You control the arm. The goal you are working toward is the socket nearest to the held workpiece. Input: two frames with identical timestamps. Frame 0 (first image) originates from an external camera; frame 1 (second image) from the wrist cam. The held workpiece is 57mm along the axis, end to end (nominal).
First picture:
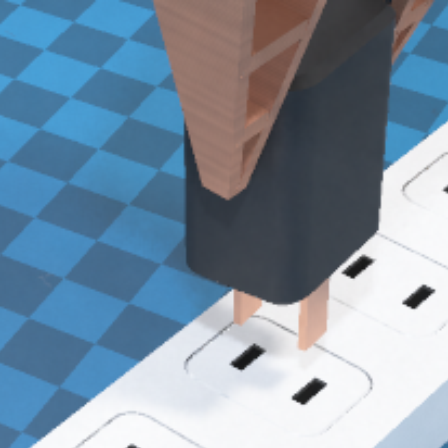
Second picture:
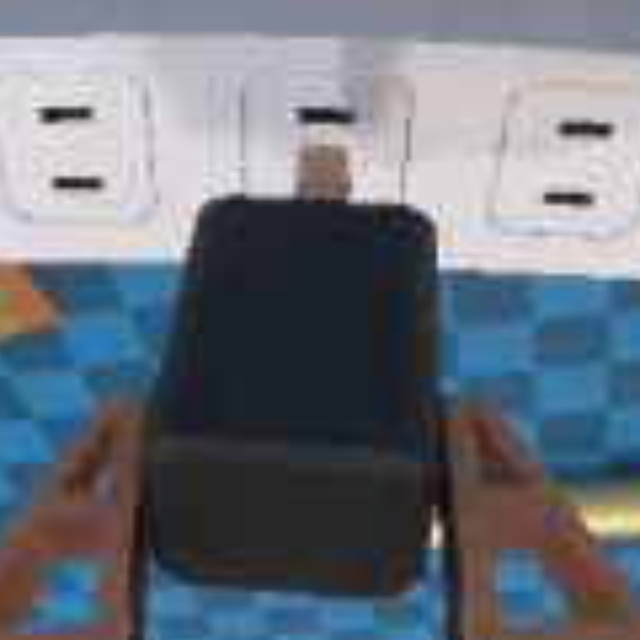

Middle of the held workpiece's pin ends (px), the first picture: [279, 328]
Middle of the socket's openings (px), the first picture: [278, 374]
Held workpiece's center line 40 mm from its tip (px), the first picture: [286, 122]
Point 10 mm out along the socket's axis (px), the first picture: [288, 329]
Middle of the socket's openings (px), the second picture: [325, 153]
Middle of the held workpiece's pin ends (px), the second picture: [324, 189]
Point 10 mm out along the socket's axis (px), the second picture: [325, 202]
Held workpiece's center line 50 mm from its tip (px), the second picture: [290, 481]
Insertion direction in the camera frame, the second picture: [0.03, -0.82, 0.57]
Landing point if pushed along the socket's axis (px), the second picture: [325, 144]
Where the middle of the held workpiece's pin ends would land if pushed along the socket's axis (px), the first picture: [270, 370]

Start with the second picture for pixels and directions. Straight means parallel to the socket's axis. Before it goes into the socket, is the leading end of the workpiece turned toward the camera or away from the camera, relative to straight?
away

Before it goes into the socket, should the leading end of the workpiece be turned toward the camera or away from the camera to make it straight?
toward

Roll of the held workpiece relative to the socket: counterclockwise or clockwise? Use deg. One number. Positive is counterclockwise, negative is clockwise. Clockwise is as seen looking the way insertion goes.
1

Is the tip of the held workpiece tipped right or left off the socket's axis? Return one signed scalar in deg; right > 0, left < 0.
4

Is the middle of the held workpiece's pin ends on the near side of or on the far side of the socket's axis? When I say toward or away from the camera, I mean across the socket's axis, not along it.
Near side

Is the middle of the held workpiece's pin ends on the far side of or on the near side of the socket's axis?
Near side

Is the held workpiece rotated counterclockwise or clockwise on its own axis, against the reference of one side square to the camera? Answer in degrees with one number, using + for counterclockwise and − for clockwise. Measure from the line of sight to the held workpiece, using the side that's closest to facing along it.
4
